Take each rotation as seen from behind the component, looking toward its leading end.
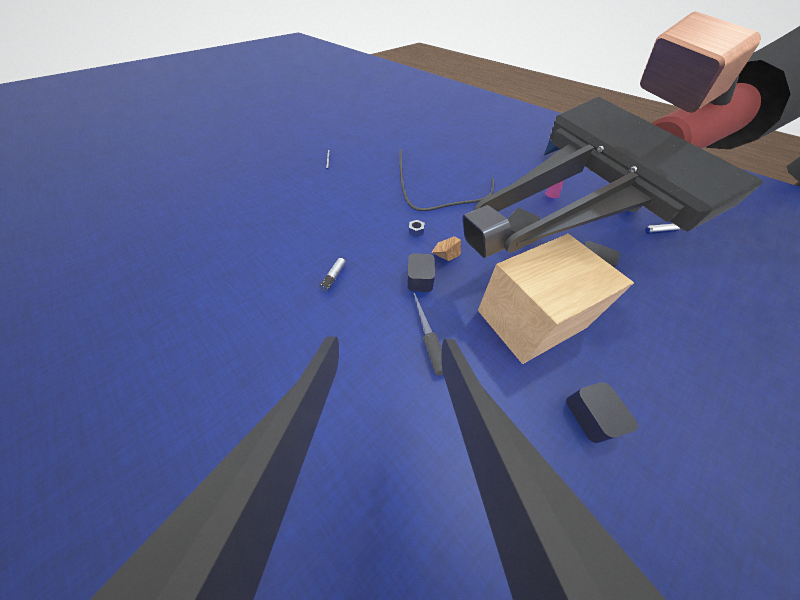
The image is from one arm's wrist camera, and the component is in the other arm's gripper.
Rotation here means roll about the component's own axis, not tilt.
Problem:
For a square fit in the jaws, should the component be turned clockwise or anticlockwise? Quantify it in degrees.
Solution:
Anticlockwise, 16°
